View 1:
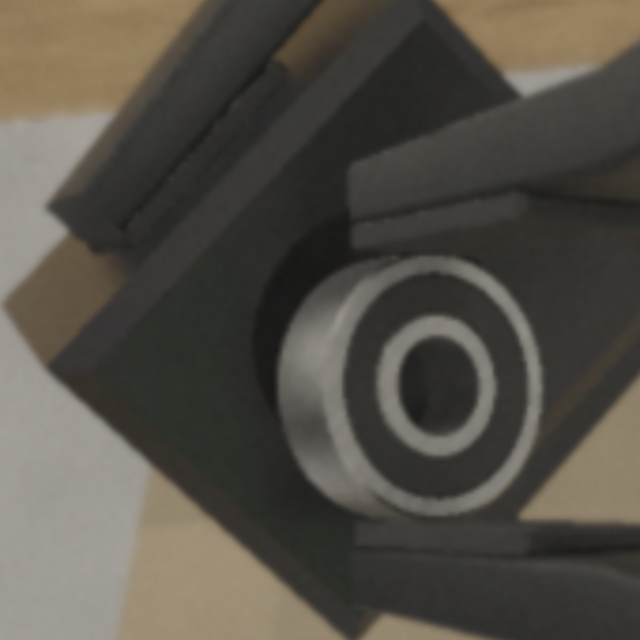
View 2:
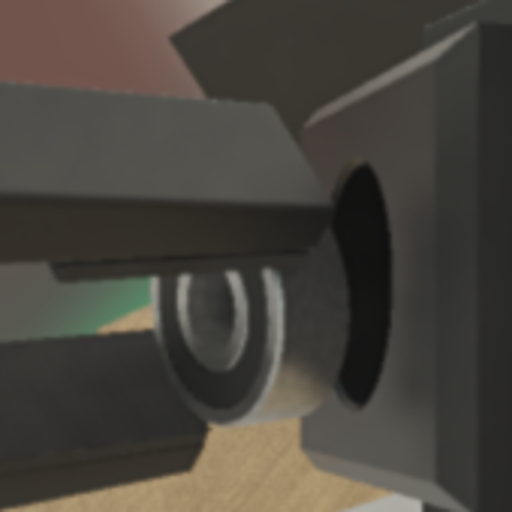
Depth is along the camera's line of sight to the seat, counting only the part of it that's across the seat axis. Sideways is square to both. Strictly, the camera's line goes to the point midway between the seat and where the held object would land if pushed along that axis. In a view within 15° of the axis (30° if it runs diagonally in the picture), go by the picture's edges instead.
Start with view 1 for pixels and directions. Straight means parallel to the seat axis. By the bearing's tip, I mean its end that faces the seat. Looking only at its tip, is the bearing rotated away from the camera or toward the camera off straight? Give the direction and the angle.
Toward the camera, 11°

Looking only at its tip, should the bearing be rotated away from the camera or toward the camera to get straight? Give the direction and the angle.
Away from the camera, 11°

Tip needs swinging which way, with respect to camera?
Away from the camera.

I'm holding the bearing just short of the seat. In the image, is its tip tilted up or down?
Down

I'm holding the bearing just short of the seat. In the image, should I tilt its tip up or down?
Up

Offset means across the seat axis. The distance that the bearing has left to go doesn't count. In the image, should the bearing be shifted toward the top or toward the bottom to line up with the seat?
Toward the top

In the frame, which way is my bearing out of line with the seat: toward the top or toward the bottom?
bottom
